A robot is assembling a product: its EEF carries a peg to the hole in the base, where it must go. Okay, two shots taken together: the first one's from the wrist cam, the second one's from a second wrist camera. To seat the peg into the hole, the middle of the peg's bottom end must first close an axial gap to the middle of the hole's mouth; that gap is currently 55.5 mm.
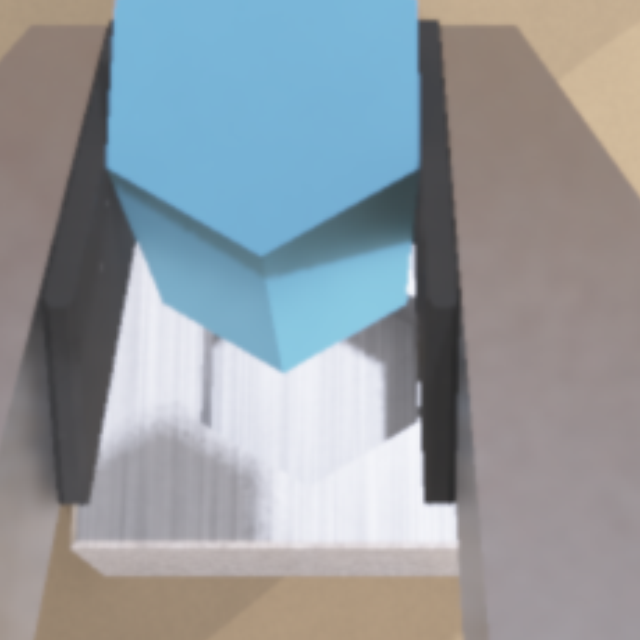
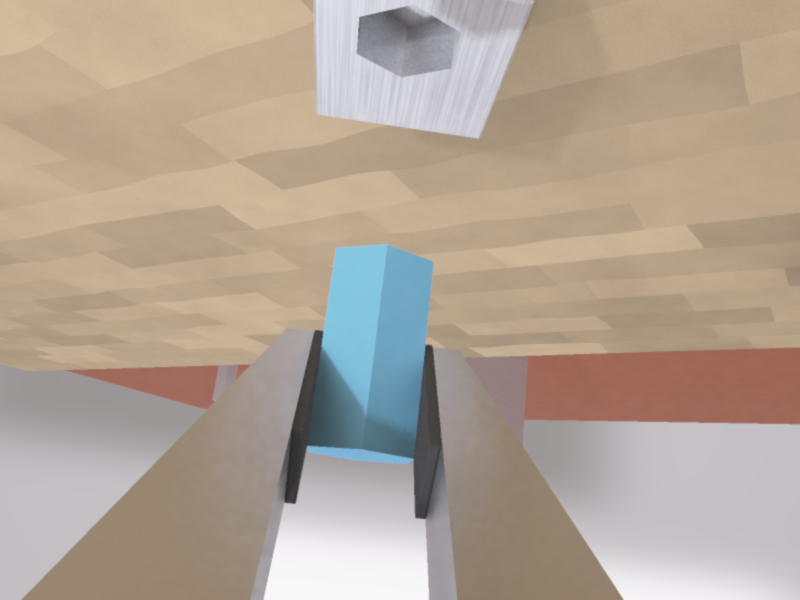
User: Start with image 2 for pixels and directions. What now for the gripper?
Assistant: It's lined up and straight, so slide it straight in.
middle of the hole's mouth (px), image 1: (310, 359)
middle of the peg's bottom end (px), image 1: (285, 234)
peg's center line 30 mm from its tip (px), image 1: (270, 126)
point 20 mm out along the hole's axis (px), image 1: (305, 321)
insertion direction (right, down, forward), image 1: [0.00, 0.39, 0.92]
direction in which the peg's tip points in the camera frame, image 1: [0.00, 0.39, 0.92]
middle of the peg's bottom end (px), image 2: (382, 264)
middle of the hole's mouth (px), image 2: (407, 43)
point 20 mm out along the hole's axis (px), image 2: (397, 117)
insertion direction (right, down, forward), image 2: [0.11, -0.95, 0.31]
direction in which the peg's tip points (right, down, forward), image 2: [0.11, -0.95, 0.30]
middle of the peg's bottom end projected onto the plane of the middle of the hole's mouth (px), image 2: (410, 43)
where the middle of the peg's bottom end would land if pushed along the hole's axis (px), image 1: (303, 360)
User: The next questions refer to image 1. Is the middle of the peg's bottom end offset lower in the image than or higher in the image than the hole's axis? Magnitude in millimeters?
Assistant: lower, 0.1 mm
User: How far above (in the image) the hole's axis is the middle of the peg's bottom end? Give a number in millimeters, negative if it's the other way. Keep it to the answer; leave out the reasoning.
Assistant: -0.1
